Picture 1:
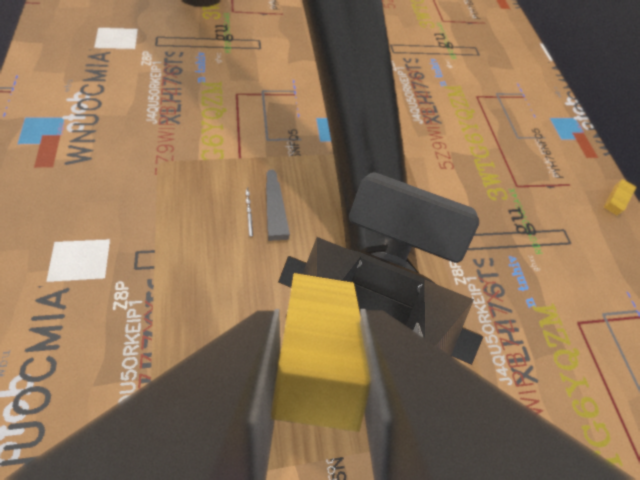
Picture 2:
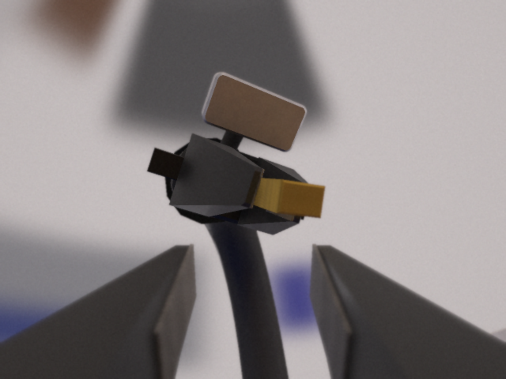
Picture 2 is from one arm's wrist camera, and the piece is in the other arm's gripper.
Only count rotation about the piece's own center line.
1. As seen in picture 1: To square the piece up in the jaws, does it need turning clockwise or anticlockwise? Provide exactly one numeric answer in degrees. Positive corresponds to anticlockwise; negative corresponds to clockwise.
9.9
